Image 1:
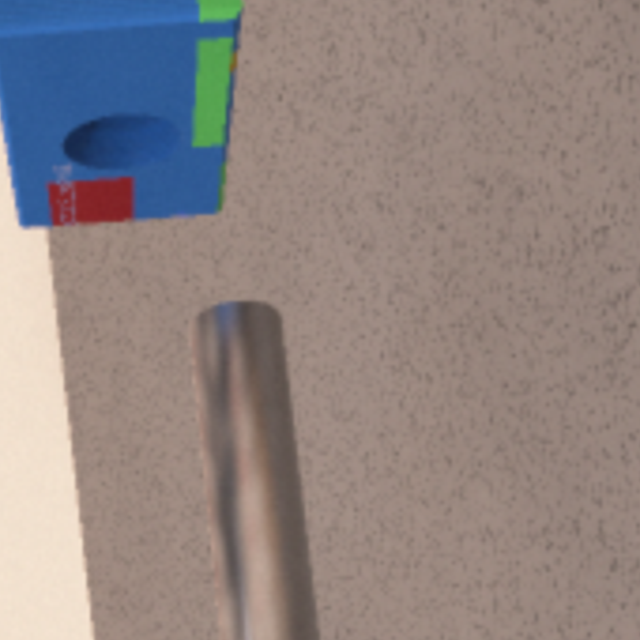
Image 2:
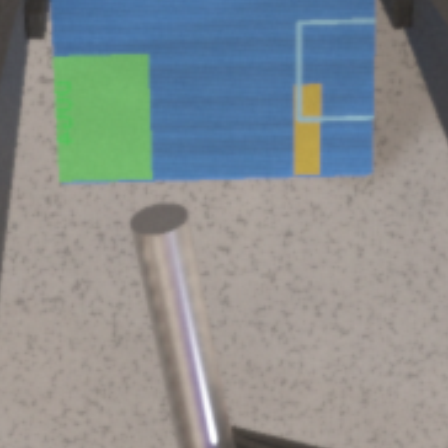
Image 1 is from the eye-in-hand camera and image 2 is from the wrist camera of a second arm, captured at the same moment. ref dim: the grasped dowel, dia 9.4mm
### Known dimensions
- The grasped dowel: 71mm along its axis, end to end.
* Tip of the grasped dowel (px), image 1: [235, 324]
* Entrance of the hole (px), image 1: [122, 142]
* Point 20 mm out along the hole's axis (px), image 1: [138, 335]
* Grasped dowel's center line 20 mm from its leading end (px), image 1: [255, 506]
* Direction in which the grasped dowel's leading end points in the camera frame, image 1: [-0.08, -0.95, 0.31]
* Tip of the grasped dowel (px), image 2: [159, 218]
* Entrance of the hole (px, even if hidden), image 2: [199, 143]
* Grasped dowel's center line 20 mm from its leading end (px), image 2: [181, 328]
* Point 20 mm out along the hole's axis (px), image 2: [201, 267]
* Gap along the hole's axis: 1.7 cm
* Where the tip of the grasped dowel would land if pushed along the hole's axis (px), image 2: [156, 115]
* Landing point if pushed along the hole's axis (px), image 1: [220, 161]
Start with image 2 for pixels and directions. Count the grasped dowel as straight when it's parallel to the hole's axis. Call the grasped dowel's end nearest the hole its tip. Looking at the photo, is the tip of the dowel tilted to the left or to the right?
To the left.
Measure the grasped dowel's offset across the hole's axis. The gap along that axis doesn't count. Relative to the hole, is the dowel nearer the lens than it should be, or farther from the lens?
Farther
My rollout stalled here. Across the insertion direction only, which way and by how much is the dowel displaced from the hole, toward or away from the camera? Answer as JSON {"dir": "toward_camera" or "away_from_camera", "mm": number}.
{"dir": "away_from_camera", "mm": 10}
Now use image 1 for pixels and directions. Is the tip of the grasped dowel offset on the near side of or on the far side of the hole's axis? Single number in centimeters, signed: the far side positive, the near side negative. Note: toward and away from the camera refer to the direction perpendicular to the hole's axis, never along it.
0.6
